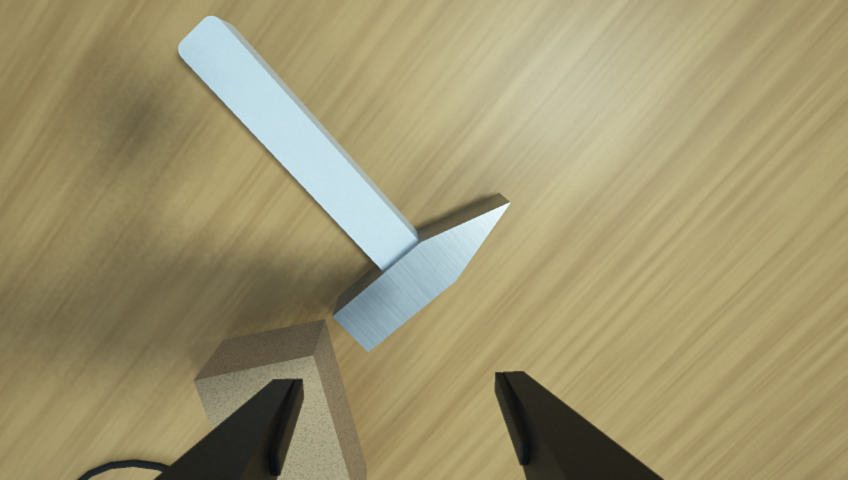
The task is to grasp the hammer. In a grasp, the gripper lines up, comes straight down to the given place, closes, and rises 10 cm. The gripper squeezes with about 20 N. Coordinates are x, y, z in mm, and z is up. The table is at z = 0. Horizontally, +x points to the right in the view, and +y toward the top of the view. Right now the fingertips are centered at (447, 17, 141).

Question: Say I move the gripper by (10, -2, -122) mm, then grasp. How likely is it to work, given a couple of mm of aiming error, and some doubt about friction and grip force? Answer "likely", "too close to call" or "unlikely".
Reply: too close to call

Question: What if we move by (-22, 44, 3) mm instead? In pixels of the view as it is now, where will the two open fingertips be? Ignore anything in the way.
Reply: (212, 257) and (426, 252)

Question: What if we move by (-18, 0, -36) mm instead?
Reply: (271, 337) and (429, 332)
